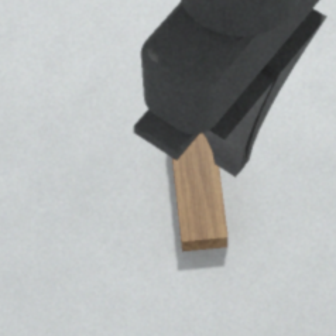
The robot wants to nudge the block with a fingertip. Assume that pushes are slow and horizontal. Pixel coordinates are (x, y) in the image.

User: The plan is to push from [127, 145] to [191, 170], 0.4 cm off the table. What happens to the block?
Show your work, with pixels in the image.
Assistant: In the image, it goes mostly right.
The center of mass is at [198, 188].
The push's line passes above the center of mass.
Pushing right, above the center of mass, turns it clockwise.
Answer: It slides, and turns clockwise by about 25° (seen from above).
